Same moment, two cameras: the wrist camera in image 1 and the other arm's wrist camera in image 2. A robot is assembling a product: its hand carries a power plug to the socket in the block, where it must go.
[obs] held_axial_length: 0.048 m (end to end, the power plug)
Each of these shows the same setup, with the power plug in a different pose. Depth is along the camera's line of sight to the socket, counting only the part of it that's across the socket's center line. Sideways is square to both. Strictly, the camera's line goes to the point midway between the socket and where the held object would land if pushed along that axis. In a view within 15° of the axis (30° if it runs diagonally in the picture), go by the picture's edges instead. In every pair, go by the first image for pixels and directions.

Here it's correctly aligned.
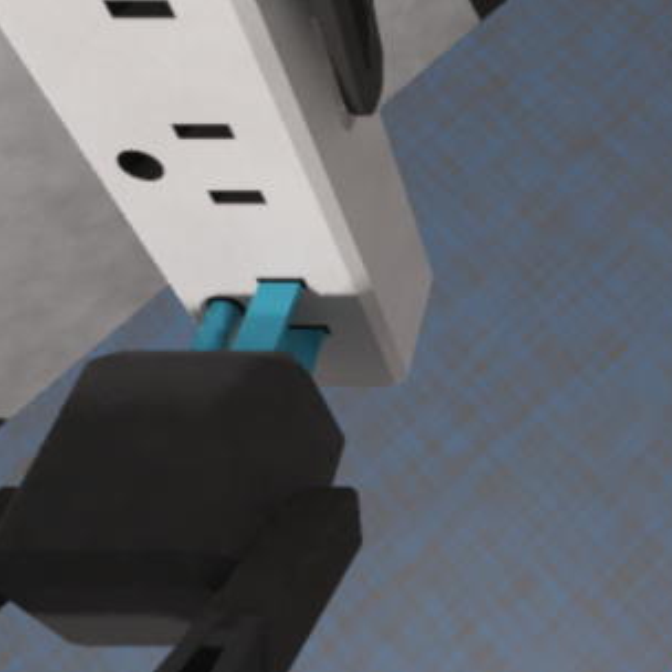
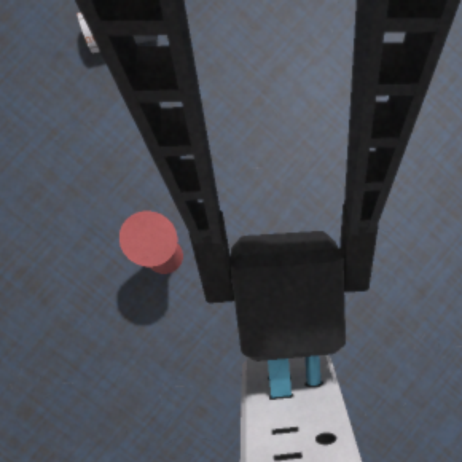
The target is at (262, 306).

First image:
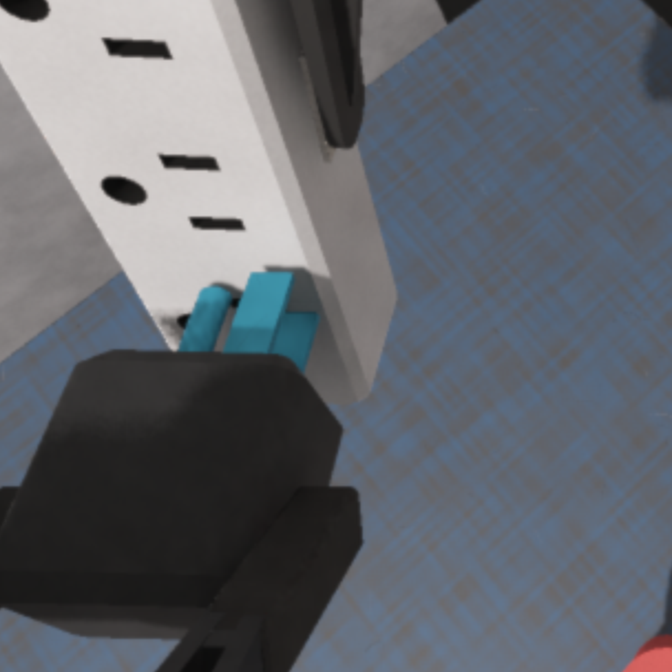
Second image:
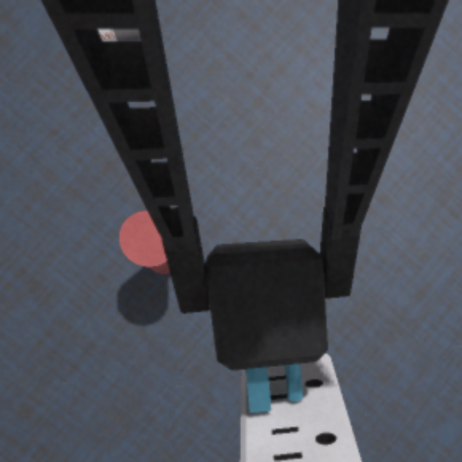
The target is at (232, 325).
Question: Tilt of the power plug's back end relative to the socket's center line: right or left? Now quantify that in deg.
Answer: 3.3 degrees right
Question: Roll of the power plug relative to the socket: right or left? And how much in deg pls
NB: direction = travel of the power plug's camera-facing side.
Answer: 2.2 degrees left
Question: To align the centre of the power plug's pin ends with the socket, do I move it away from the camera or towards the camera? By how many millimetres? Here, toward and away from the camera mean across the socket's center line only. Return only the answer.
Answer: 12.7 mm away
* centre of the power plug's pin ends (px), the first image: (254, 292)

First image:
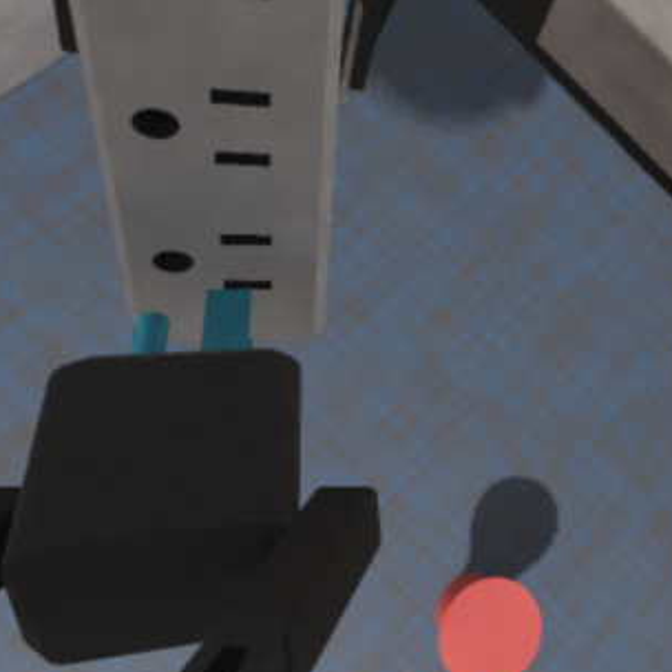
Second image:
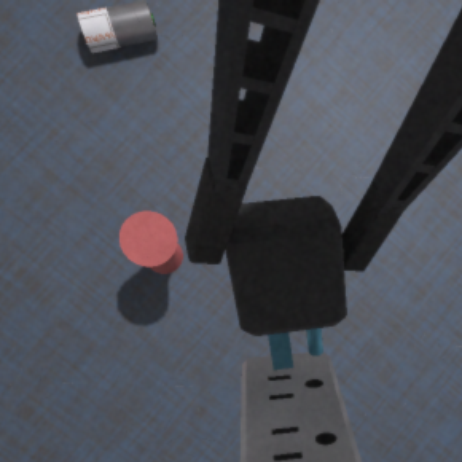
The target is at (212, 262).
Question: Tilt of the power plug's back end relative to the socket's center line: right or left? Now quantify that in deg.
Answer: 2.0 degrees right
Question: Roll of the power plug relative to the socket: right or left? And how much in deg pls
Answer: 0.2 degrees right
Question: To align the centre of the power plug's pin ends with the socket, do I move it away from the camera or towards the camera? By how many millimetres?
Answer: 1.6 mm towards
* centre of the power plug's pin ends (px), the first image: (194, 318)

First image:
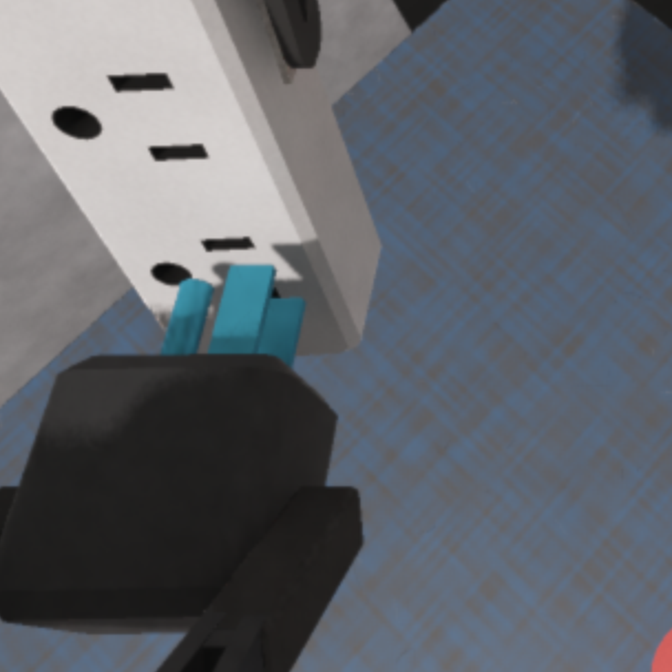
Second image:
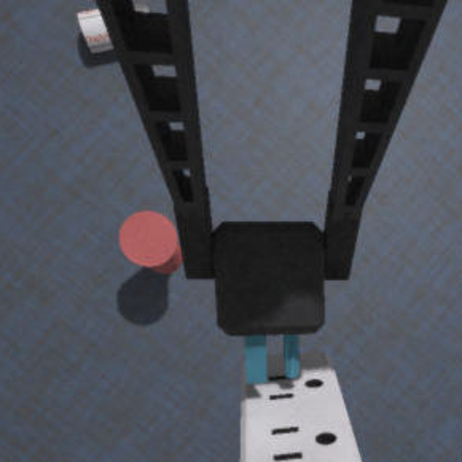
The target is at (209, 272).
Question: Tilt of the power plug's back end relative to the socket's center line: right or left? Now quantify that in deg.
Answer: 4.7 degrees right
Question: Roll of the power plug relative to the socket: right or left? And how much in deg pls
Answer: 0.5 degrees right
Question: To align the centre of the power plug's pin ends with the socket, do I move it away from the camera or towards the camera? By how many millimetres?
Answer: 6.6 mm away
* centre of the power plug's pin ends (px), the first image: (236, 283)

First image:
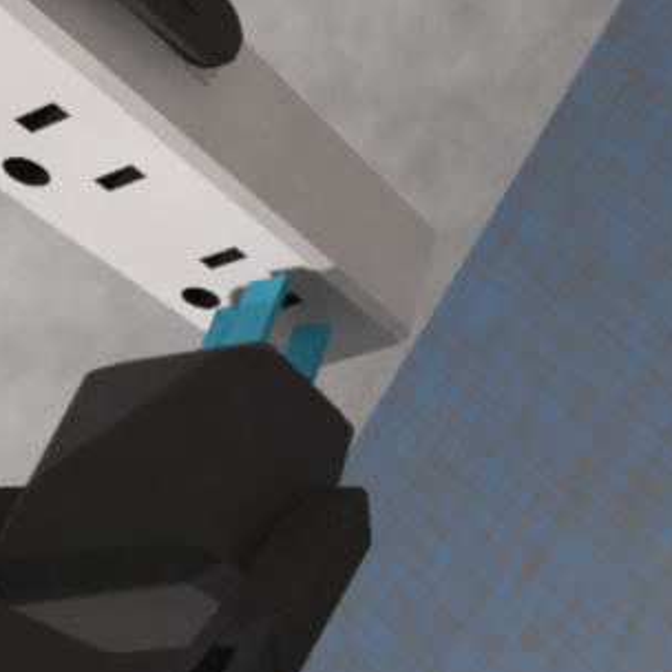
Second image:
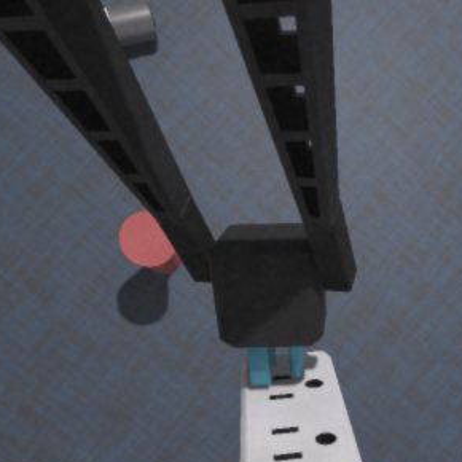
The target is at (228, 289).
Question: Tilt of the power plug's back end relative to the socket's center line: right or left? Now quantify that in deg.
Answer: 0.0 degrees
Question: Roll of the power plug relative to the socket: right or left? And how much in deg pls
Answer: 10.1 degrees right
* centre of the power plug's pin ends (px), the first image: (264, 307)
